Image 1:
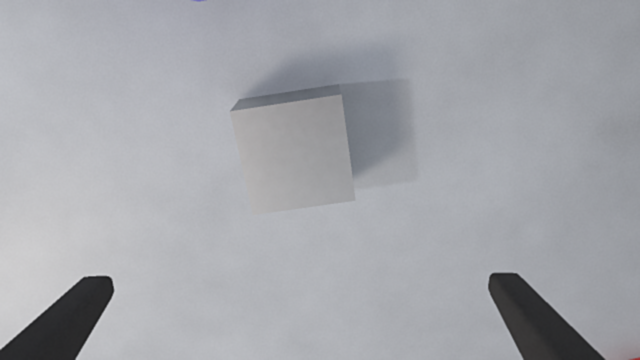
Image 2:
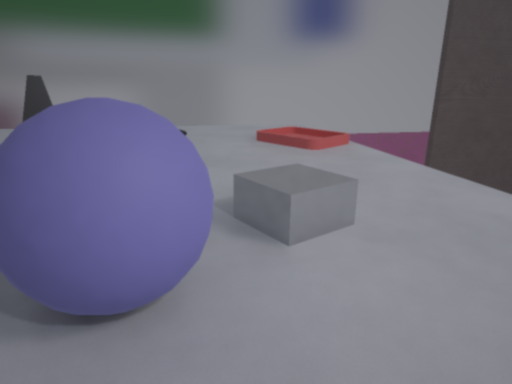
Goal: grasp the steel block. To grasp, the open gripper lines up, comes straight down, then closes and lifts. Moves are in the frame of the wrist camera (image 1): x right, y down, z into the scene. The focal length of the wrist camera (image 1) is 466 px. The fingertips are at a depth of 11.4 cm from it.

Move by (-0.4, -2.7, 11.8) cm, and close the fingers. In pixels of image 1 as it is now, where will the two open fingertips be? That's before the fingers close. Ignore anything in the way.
(210, 176) and (394, 175)

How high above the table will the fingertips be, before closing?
0.5 cm

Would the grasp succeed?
Yes

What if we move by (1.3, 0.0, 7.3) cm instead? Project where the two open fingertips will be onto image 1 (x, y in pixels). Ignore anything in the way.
(226, 244) and (454, 242)

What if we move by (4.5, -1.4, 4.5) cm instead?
(304, 214) and (572, 212)

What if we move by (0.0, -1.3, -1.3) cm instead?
(86, 236) and (510, 233)

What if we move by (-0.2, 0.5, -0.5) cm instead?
(97, 312) and (488, 309)

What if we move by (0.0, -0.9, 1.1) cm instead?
(131, 242) and (473, 240)
